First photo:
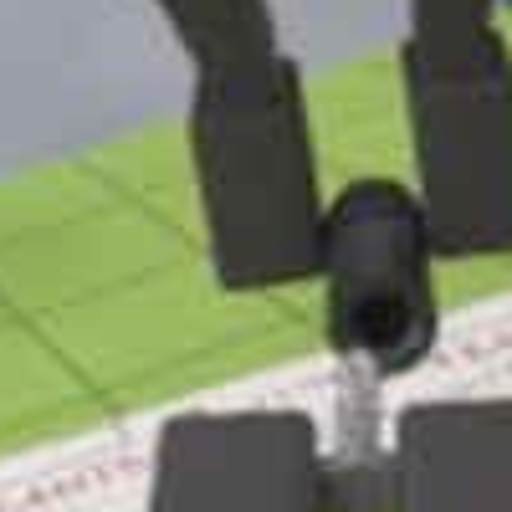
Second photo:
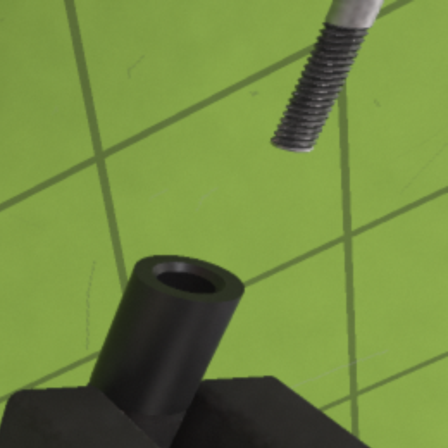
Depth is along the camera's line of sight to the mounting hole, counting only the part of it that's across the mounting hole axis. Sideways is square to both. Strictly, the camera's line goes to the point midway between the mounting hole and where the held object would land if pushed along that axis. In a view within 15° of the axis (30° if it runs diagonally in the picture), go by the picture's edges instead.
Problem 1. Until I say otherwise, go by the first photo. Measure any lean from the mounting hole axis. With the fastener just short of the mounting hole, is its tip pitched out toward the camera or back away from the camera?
Out toward the camera
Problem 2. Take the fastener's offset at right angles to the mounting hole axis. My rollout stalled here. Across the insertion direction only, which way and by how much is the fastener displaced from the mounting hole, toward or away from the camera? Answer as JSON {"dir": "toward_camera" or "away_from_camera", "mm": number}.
{"dir": "toward_camera", "mm": 2.2}
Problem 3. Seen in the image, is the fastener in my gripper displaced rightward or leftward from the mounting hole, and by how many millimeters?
Leftward, 1.9 mm
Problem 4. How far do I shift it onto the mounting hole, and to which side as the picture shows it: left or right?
1.9 mm to the right
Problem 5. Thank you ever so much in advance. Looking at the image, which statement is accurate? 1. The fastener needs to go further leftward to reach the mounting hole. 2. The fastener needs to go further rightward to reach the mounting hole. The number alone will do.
2
